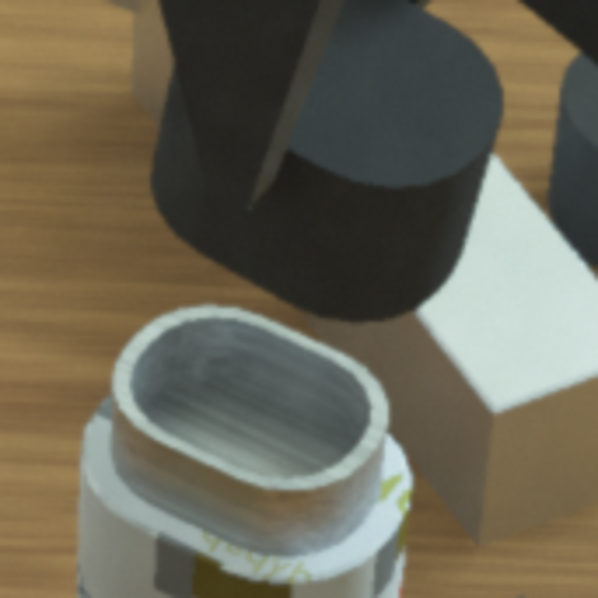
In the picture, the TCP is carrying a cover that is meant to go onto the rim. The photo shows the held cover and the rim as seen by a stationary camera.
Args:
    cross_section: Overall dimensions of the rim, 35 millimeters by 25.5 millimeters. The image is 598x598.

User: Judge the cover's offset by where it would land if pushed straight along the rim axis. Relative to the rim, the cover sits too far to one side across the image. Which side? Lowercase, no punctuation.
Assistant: right
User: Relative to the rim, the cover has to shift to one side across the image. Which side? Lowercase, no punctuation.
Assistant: left
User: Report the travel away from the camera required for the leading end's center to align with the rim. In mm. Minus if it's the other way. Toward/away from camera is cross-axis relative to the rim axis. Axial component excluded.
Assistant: 3.5
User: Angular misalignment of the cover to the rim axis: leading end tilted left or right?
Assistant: Left
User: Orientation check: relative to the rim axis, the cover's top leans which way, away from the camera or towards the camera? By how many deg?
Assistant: Towards, 4°
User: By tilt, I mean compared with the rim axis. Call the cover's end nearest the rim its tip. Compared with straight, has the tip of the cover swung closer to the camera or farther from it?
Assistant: farther
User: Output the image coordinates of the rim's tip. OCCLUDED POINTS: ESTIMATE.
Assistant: [250, 396]
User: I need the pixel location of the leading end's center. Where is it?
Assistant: [306, 208]
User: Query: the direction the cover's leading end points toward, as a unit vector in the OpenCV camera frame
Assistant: [-0.08, 0.65, 0.76]
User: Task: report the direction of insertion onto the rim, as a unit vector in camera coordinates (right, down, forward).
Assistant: [0.03, 0.71, 0.70]
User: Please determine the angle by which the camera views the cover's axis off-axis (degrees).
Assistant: 42°
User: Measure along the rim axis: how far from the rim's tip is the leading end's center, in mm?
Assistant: 37.3 mm
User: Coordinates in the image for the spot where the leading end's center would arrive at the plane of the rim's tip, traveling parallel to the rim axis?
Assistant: [290, 420]
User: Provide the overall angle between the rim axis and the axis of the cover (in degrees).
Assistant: 8°
